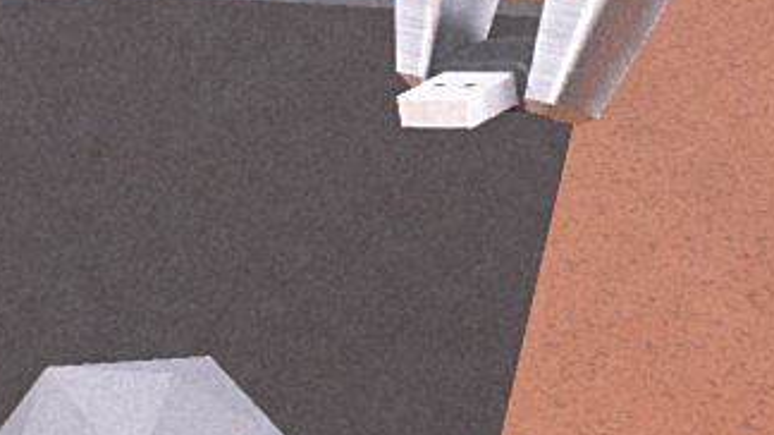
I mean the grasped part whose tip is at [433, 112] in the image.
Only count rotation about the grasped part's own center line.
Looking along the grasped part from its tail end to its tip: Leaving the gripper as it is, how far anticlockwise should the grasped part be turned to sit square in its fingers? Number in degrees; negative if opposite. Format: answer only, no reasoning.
8

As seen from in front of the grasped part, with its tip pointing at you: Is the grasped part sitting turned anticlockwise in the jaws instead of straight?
yes

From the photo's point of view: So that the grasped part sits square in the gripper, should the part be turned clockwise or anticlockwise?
clockwise

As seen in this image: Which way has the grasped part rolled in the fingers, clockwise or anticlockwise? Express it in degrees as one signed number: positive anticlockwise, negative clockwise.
8
